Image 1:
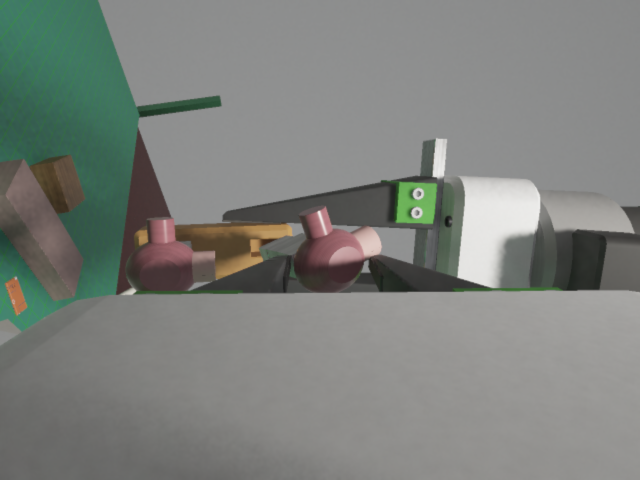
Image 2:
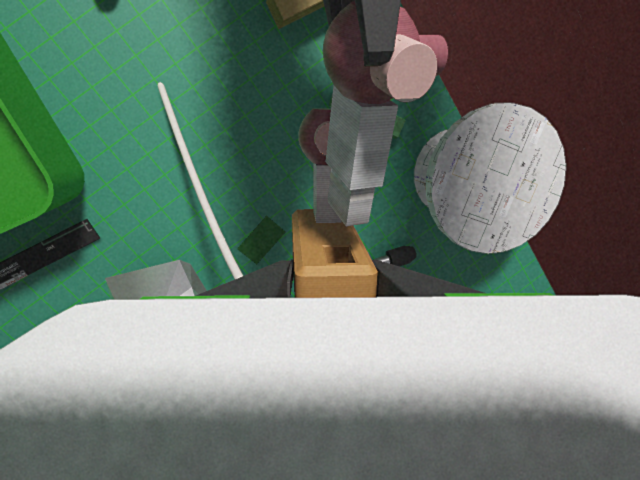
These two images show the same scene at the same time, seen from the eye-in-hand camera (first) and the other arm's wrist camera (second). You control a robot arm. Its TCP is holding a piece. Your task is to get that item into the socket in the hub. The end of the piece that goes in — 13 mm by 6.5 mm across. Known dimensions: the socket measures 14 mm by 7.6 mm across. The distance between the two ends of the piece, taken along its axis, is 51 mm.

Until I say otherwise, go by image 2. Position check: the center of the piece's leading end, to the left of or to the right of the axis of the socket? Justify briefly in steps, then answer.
Tip at (347, 212), socket at (339, 253)
Gap along the axis ≈ 12.5 mm
Pushed straight in, it lands at (345, 255)
Its miss has a component of 6.8 px to the right
Scale that way ≈ 3.52 px/mm
Offset = 6.8 / 3.52 = 1.9 mm
Answer: right

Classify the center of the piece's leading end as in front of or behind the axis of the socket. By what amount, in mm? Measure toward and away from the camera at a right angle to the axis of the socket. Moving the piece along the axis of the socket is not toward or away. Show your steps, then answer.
Image 2: tip at (347, 212), socket at (339, 253)
Image 1: tip at (274, 248), socket at (267, 247)
Let g be the gap along the axis, d the offset away from image 2's camera, and s the offset to the right in image 2
s ≈ 1.9 mm
In image 2 it looks 11.2 mm out along the axis: 0.94 g + 0.35 d = 11.2
In image 1 it looks 2.2 mm across the axis (right is positive): -0.79 d + 0.61 s = 2.2
Solving: g = 12.4 mm, d = -1.3 mm
Answer: in front, 1.3 mm

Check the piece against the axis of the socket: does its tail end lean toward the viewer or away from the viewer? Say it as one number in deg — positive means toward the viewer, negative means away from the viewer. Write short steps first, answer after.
If it were straight, the piece would be seen about 75° from end-on
It's seen about 58° from end-on
Its tail end leans 75 - 58 = 17° toward the viewer, so its tip points away from the viewer
Answer: 17

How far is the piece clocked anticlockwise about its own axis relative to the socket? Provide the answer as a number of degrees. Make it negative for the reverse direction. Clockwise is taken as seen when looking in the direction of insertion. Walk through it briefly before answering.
Across its tip, its midline runs from (336, 214) to (357, 211)
Matched to the socket, that would run from (335, 212) to (358, 213)
So it's rolled about 18° anticlockwise
Answer: 18

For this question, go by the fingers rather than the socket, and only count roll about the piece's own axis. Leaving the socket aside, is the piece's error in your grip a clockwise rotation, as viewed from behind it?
No

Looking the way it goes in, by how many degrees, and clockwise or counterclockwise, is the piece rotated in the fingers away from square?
It's rotated 20° counterclockwise away from square.
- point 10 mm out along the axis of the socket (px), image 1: (270, 252)
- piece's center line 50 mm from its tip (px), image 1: (344, 264)
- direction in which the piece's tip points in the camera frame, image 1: [-0.51, -0.08, 0.86]
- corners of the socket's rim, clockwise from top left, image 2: (323, 245), (348, 245), (356, 262), (328, 262)
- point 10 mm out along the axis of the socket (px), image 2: (339, 219)
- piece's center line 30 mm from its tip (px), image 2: (363, 104)
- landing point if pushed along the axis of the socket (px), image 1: (270, 243)
